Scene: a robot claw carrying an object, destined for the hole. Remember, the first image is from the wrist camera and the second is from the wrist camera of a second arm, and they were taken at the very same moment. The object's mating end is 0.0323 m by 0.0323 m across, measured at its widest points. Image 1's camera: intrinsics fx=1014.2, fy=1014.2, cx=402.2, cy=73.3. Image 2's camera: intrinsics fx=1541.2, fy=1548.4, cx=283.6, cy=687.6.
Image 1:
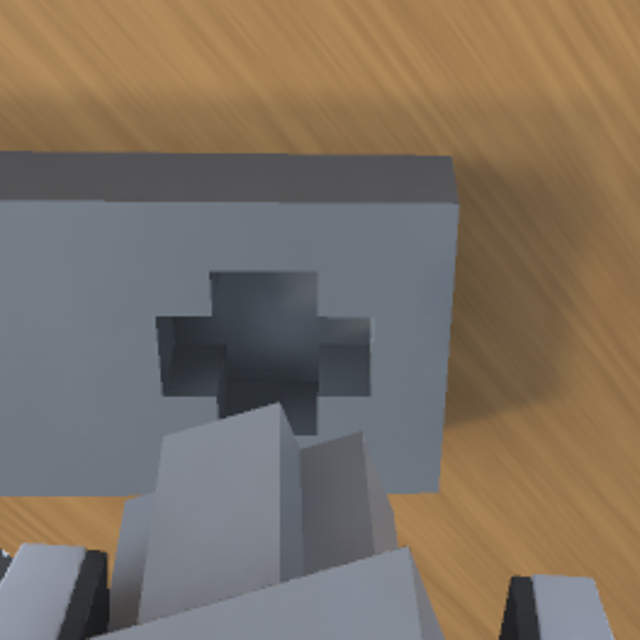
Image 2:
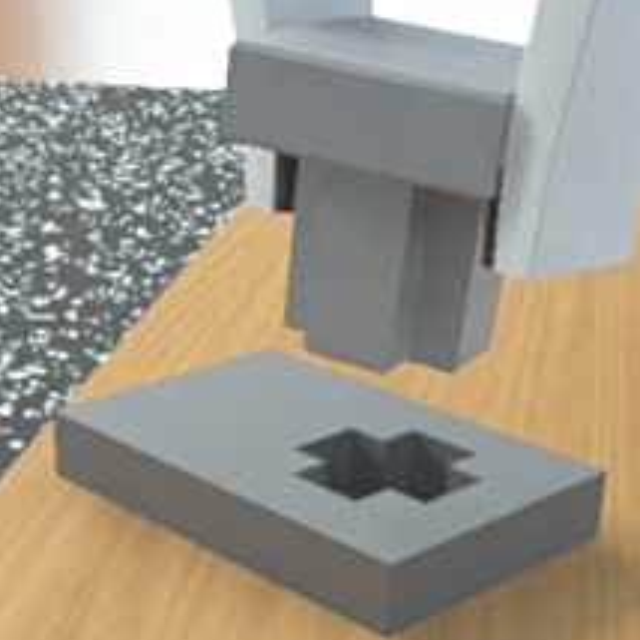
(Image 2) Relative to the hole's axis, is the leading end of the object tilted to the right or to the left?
left

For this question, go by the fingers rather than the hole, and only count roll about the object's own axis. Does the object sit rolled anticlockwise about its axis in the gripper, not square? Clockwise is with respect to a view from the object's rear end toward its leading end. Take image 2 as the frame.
yes

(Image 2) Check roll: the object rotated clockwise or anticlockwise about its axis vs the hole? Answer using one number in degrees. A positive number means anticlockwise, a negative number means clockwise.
17

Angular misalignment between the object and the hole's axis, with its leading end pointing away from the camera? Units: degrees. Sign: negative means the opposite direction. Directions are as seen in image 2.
1

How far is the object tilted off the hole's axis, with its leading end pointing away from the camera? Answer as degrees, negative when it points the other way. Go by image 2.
1

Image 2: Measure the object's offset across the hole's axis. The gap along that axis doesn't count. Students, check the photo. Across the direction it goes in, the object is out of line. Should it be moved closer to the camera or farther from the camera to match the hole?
Farther

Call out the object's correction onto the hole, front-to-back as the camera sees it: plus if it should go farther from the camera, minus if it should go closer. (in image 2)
+4 mm

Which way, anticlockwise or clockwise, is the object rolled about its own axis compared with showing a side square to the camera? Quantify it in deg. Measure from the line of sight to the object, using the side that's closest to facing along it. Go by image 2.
23 degrees clockwise

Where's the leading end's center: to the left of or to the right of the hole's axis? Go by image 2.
left

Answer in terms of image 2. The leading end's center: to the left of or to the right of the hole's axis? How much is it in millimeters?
1 mm left
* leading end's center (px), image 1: (262, 502)
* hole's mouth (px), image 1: (266, 357)
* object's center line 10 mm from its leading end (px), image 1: (261, 565)
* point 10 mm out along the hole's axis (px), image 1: (260, 405)
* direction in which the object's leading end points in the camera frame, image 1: [-0.11, -0.41, 0.91]
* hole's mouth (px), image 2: (386, 463)
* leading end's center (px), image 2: (386, 339)
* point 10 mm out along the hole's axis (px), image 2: (389, 411)
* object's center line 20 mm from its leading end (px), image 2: (402, 222)
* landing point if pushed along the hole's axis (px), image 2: (378, 471)
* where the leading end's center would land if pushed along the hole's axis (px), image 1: (275, 375)
